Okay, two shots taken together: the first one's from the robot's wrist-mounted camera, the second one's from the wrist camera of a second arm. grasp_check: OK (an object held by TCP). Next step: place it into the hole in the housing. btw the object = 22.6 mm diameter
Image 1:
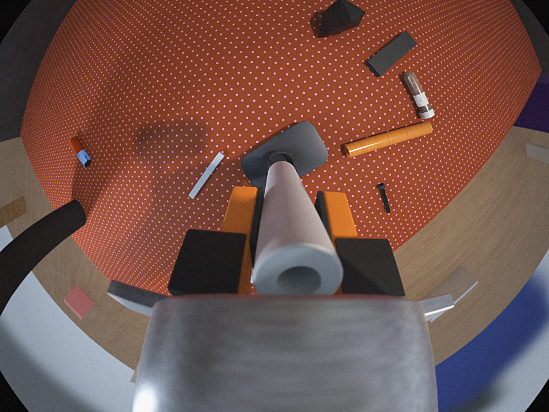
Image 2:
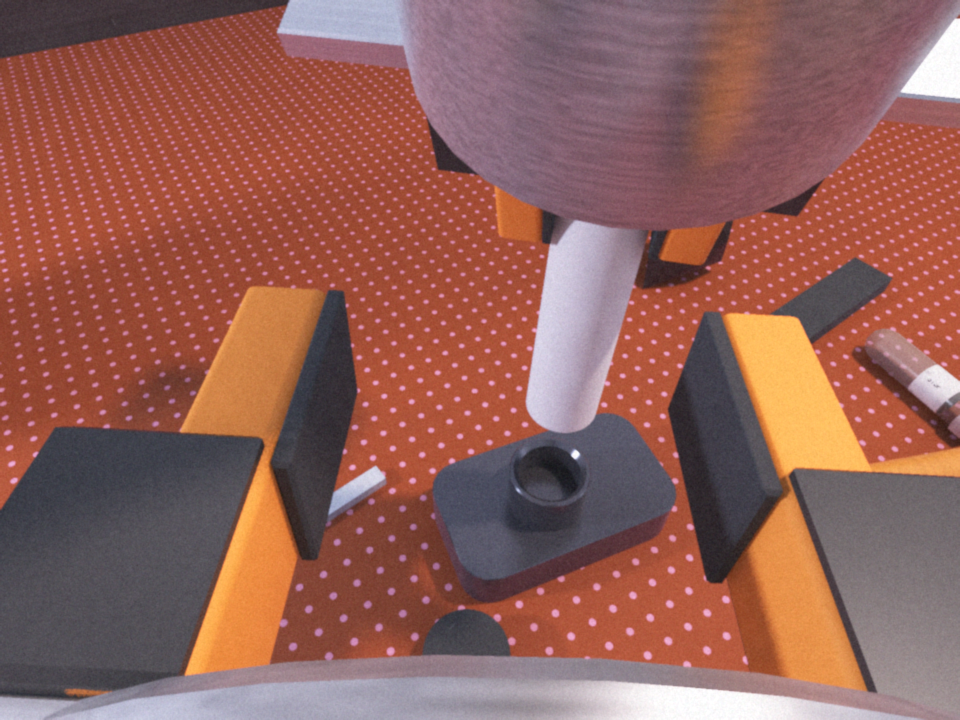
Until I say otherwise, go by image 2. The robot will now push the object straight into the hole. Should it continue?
Yes. It's lined up and straight, so push it straight in.
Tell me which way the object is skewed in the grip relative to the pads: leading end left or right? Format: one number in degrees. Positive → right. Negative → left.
-2
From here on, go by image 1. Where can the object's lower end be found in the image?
(282, 175)
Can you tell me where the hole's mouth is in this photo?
(281, 166)
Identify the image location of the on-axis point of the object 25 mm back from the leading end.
(283, 183)
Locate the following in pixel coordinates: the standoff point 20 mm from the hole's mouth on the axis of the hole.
(281, 170)
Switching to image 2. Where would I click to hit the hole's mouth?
(550, 469)
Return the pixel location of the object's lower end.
(561, 403)
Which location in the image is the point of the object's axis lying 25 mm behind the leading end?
(572, 351)
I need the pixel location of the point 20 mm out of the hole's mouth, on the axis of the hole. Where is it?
(555, 438)
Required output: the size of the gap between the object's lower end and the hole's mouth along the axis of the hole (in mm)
39.3
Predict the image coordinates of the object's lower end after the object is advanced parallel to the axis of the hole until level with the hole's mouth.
(549, 470)
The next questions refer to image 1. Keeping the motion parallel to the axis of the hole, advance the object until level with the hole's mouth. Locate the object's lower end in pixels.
(281, 166)
